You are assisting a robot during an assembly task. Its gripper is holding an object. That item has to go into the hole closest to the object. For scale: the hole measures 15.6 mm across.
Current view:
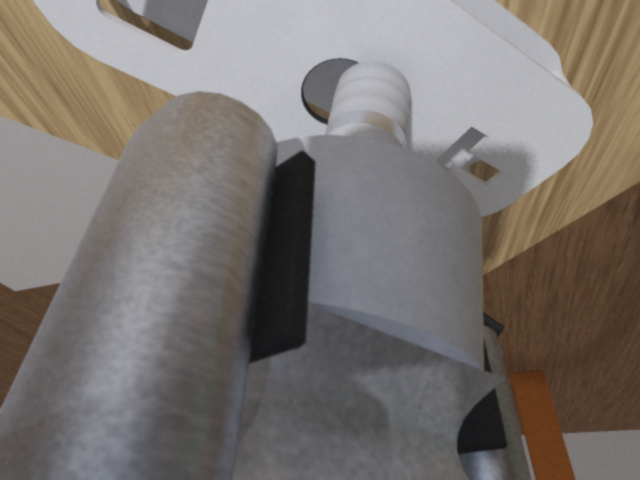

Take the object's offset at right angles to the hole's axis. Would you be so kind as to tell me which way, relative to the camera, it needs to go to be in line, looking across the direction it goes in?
Away from the camera
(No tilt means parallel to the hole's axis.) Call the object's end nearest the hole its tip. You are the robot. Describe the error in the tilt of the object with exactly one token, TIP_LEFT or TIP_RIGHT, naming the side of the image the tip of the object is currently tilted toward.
TIP_RIGHT
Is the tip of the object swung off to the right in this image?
Yes.
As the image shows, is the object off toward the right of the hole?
Yes
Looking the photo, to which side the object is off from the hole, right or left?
Right
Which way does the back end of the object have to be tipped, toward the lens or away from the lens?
Toward the lens
